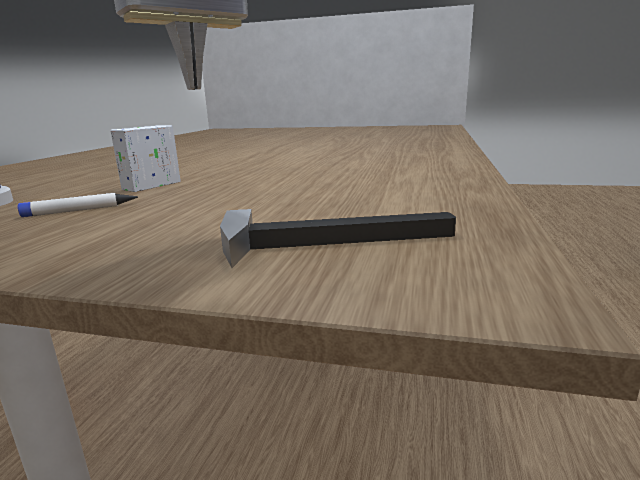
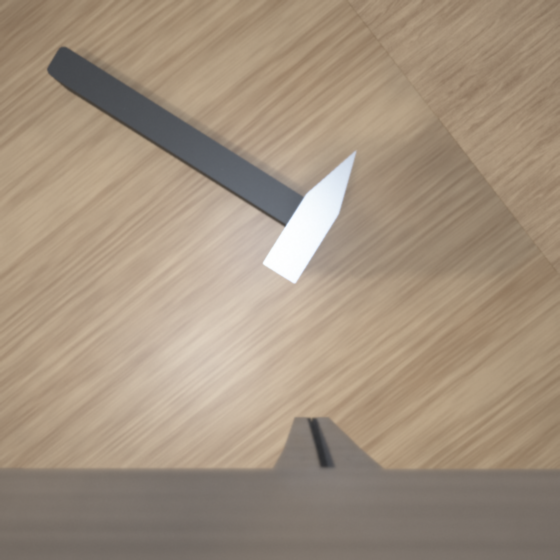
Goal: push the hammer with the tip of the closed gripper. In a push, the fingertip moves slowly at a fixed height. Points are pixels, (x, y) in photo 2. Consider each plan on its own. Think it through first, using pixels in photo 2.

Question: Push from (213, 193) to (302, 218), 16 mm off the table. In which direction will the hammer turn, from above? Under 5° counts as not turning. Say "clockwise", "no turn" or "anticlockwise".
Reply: Center of mass: (293, 216)
The line of the push goes through the center of mass.
The fingertip meets that side 74° from head-on, so it slides along it, and the force ends up left of the center of mass.
That turns it clockwise.
Answer: clockwise

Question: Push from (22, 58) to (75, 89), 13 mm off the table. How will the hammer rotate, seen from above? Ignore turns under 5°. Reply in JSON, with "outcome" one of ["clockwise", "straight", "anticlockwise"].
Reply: Center of mass: (293, 216)
Looking along the push, its line passes 1 mm right of the center of mass.
That leaves almost no lever to turn it.
Answer: {"outcome": "straight"}

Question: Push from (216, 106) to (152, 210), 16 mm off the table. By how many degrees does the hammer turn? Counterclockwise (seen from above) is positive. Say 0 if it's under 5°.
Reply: Center of mass: (293, 216)
Looking along the push, its line passes 87 mm right of the center of mass.
Pushing on the right turns it counterclockwise.
Answer: 36

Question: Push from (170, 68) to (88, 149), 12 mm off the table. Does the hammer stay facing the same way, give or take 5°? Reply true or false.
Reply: Center of mass: (293, 216)
Looking along the push, its line passes 138 mm right of the center of mass.
Pushing on the right turns it counterclockwise.
Answer: false

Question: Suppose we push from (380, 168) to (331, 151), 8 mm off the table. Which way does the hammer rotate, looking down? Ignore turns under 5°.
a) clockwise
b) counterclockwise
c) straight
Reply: Center of mass: (293, 216)
Looking along the push, its line passes 55 mm right of the center of mass.
Pushing on the right turns it counterclockwise.
Answer: b

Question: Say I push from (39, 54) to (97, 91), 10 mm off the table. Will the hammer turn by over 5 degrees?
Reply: Center of mass: (293, 216)
Looking along the push, its line passes 1 mm left of the center of mass.
That leaves almost no lever to turn it.
Answer: No.

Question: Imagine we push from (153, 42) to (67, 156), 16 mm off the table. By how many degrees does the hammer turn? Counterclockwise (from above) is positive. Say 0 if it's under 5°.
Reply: Center of mass: (293, 216)
Looking along the push, its line passes 152 mm right of the center of mass.
Pushing on the right turns it counterclockwise.
Answer: 23

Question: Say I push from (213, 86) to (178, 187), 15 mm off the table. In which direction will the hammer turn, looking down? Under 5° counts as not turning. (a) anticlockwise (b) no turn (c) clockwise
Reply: Center of mass: (293, 216)
Looking along the push, its line passes 84 mm right of the center of mass.
Pushing on the right turns it counterclockwise.
Answer: a
